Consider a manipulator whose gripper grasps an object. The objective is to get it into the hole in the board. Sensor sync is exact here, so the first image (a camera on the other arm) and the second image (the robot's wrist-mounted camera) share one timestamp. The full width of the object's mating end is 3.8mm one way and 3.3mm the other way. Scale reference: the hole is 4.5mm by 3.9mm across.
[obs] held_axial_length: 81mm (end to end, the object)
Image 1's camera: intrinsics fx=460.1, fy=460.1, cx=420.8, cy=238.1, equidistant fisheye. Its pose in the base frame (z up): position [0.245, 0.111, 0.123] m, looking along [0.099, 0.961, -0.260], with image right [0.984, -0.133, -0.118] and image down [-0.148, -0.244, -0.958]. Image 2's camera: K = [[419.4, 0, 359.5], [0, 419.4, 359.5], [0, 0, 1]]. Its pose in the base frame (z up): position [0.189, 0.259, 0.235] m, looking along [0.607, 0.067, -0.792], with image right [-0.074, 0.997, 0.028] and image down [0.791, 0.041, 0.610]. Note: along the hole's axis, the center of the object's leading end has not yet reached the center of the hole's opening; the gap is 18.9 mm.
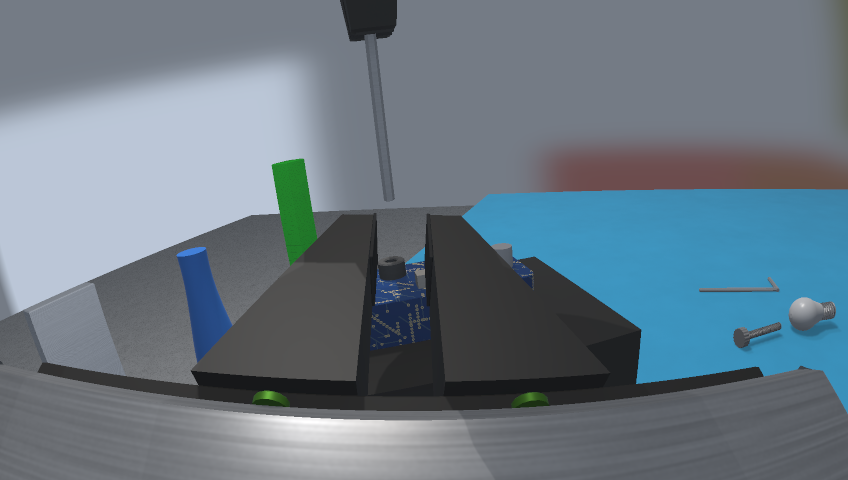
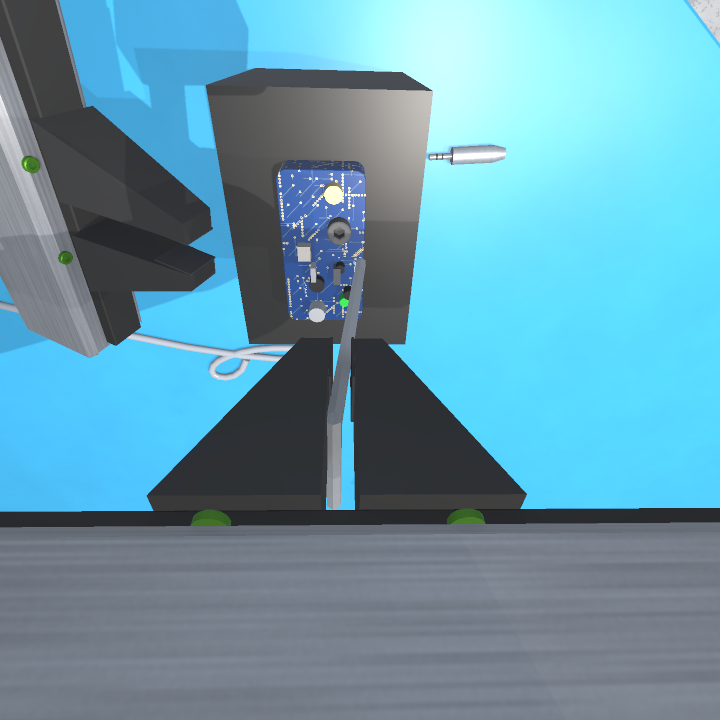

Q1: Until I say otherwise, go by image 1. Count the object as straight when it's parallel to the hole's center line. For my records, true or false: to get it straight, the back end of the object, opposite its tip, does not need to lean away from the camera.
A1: False
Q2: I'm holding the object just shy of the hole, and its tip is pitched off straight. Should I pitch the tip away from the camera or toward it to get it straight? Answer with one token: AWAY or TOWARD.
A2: TOWARD
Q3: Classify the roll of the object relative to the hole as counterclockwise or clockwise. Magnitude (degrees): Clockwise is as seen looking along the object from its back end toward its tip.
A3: Clockwise, 1°
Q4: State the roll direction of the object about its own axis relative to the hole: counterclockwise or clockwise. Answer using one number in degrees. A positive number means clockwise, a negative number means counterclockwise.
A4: 1
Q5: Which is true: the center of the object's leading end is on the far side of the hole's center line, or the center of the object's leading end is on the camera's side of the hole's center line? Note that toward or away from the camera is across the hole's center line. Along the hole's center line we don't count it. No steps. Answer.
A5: Far side
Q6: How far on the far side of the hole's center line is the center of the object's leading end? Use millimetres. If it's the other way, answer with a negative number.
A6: 8.2
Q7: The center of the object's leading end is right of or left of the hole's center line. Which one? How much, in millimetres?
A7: Right, 2.4 mm
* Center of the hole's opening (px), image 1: (390, 260)
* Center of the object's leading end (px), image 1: (389, 200)
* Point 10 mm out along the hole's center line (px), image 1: (386, 231)
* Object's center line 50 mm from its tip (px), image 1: (372, 53)
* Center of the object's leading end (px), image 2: (361, 262)
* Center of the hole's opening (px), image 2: (339, 233)
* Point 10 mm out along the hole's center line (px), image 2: (338, 244)
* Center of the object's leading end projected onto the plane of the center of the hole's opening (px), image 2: (359, 241)
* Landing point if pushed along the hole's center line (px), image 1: (396, 252)
